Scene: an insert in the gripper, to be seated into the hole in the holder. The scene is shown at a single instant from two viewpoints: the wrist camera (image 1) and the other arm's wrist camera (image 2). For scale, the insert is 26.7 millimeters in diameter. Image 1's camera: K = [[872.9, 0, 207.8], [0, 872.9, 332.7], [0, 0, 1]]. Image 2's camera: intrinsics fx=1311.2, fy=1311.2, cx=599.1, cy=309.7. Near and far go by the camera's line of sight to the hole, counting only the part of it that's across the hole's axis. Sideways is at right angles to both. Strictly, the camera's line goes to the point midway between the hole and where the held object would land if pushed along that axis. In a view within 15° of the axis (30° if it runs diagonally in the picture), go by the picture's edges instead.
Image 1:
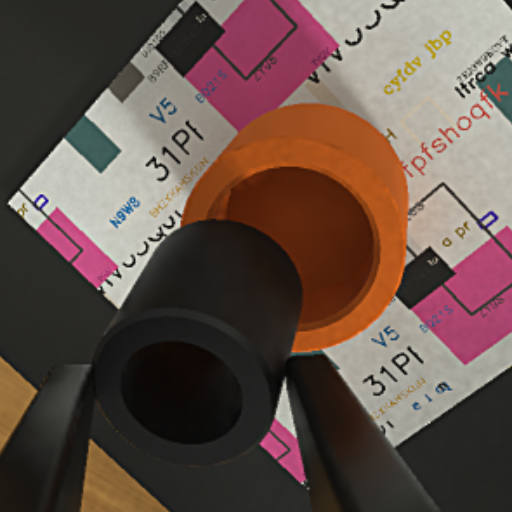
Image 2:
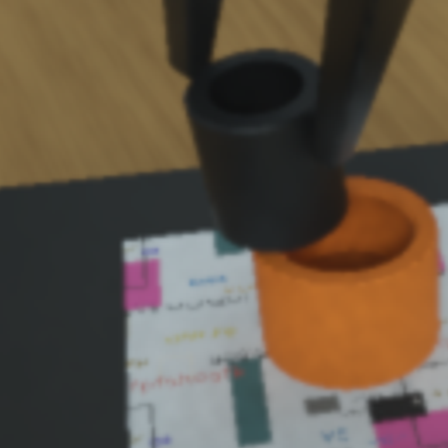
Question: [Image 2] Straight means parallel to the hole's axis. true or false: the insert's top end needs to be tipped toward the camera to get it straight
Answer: false
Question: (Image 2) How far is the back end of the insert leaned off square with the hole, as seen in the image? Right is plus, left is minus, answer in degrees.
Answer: -4°
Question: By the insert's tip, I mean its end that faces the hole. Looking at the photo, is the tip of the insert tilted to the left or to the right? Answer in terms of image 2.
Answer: To the right.
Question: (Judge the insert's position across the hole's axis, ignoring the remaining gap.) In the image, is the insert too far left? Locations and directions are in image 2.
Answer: Yes
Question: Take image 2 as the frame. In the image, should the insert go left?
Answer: No
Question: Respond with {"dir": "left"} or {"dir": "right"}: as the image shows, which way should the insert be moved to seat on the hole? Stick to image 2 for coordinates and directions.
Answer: {"dir": "right"}
